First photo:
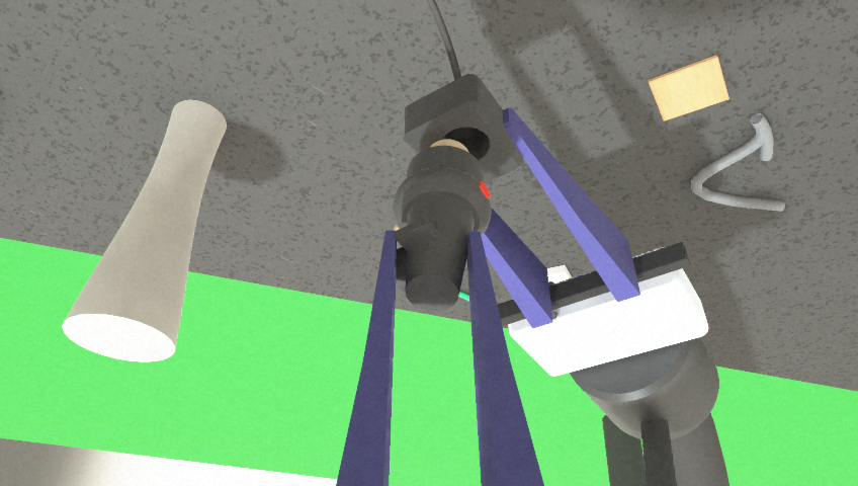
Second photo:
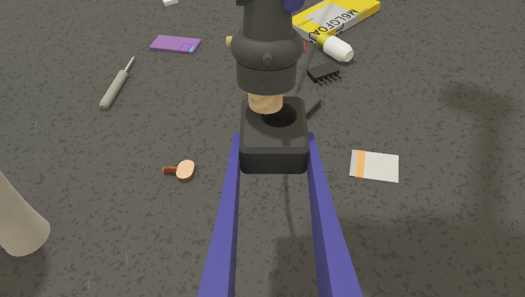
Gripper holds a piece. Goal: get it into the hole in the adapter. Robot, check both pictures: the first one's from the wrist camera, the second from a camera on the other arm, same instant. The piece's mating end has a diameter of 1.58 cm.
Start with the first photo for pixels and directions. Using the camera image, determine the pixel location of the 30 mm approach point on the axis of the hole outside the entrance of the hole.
[469, 210]
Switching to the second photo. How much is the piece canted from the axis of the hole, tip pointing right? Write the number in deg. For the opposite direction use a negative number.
0
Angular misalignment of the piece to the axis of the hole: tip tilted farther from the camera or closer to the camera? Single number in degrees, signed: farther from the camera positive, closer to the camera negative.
-11
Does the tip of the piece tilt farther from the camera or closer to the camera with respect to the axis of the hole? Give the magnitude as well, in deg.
11° closer
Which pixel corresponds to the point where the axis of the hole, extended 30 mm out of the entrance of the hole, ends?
[280, 60]
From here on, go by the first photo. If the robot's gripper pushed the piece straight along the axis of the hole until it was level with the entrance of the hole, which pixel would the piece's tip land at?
[447, 149]
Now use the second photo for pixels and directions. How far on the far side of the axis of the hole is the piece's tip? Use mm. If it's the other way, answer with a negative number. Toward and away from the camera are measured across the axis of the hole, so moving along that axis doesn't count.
1.7
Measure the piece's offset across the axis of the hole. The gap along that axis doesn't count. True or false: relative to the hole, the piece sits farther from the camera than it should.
True
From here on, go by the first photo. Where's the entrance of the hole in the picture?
[465, 145]
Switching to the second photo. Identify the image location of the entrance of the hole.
[278, 114]
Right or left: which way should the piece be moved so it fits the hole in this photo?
right
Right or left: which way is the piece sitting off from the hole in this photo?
left
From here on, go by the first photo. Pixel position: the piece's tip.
[448, 157]
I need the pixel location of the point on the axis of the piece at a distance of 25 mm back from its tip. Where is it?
[442, 201]
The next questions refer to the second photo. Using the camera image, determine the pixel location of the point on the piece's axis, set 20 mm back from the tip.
[266, 65]
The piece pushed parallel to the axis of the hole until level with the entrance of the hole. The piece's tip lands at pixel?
[265, 111]
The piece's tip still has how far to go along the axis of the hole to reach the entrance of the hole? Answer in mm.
3.8 mm
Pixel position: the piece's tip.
[265, 105]
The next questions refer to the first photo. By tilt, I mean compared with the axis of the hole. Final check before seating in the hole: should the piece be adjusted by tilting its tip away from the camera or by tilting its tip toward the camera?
It should be adjusted by tilting its tip 10° toward the camera.
